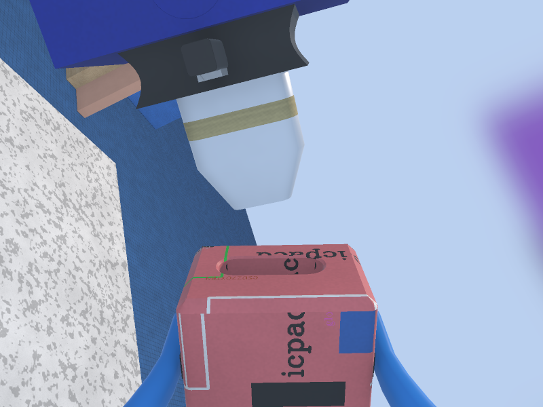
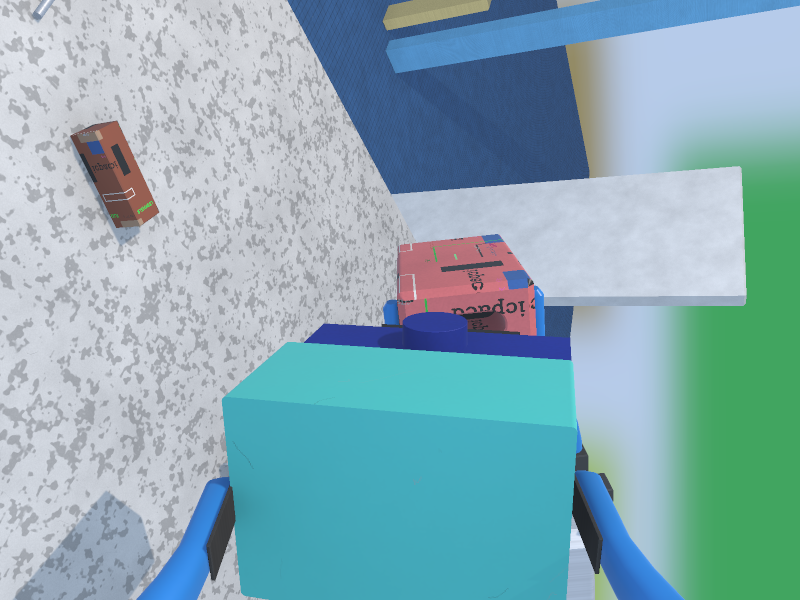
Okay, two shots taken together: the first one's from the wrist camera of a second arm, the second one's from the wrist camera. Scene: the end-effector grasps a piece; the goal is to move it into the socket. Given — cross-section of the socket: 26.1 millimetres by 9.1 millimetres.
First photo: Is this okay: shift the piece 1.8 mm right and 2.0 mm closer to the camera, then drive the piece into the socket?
Not yet. Swing the piece's back end 12.8° right and 2.6° closer to the camera, pivoting on its tip. Twist it 5.3° counterclockwise, as seen from its back end. Then make that move, and slide it straight in.
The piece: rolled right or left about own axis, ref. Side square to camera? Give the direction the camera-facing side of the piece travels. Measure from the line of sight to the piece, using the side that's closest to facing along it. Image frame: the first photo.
left
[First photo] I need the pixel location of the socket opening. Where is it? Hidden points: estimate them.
(271, 264)
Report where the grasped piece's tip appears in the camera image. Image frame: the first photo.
(262, 202)
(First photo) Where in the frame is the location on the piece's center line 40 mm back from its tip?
(216, 27)
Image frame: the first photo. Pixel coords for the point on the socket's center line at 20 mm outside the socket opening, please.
(269, 187)
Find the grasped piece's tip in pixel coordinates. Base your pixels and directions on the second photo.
(463, 340)
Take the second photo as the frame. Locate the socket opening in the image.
(465, 328)
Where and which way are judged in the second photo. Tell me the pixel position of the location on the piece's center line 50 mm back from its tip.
(433, 414)
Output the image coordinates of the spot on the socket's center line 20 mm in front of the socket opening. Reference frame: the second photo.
(471, 351)
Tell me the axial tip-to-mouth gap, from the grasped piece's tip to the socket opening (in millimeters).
15.8 mm
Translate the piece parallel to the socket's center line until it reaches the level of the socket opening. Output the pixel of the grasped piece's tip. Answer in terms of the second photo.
(458, 323)
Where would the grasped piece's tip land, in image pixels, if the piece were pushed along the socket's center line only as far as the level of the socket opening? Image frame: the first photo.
(263, 261)
